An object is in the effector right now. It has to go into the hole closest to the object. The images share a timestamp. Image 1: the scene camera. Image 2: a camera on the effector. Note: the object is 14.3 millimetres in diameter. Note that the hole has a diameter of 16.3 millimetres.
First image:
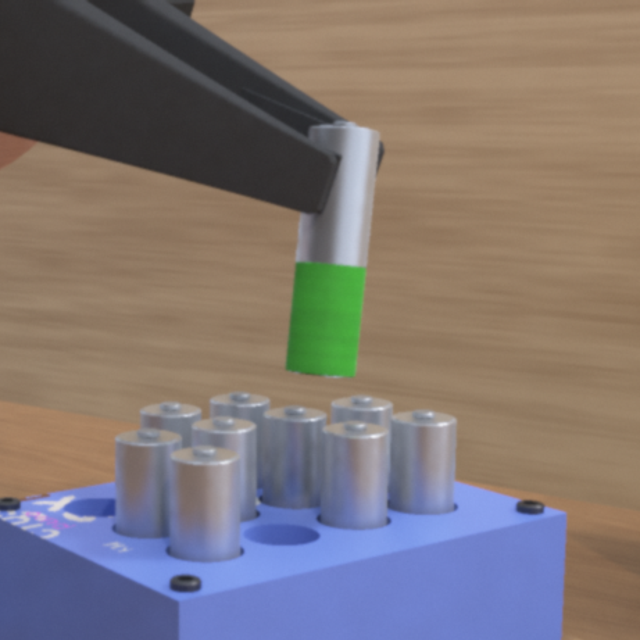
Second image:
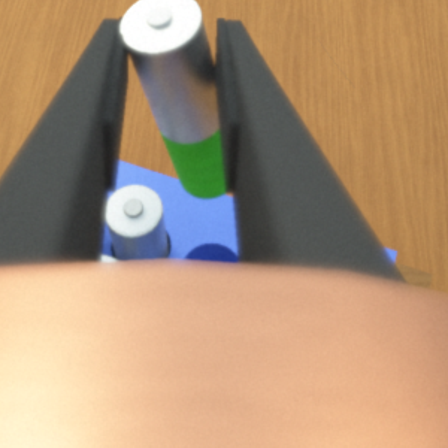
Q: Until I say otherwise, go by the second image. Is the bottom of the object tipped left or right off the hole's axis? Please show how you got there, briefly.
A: Bottom at (209, 172)
50 mm back along its center line: (160, 20)
If it were straight, that would be at (206, 18)
The difference has a component of 47.0 px left
At about 5.84 px/mm, that's 47.0 / 5.84 = 8.0 mm
Its top leans asin(8.0 / 50) = 9° that way, so its bottom points right
=> right
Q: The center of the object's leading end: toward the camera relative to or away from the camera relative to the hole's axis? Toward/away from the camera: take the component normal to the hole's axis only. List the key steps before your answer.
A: The second image: bottom at (209, 172), hole at (211, 271)
The first image: bottom at (319, 374), hole at (281, 534)
Let g be the gap along the axis, d the offset away from the second image's camera, and s the offset to the right in the second image
s ≈ 0.0 mm
In the second image it looks 21.8 mm out along the axis: 0.4 g + 0.92 d = 21.8
In the first image it looks 32.8 mm out along the axis: 0.96 g - 0.14 d - 0.25 s = 32.8
Solving: g = 35.4 mm, d = 8.3 mm
=> away
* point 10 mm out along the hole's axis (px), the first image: (282, 489)
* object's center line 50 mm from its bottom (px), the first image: (344, 129)
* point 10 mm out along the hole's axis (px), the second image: (211, 255)
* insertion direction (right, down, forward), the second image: [0.06, 0.62, 0.78]
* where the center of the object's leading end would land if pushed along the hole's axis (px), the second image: (211, 241)
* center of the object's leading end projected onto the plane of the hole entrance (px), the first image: (317, 541)
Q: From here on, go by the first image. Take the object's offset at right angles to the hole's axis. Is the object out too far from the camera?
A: No
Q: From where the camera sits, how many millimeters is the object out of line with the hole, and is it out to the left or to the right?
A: 7.5 mm, to the right
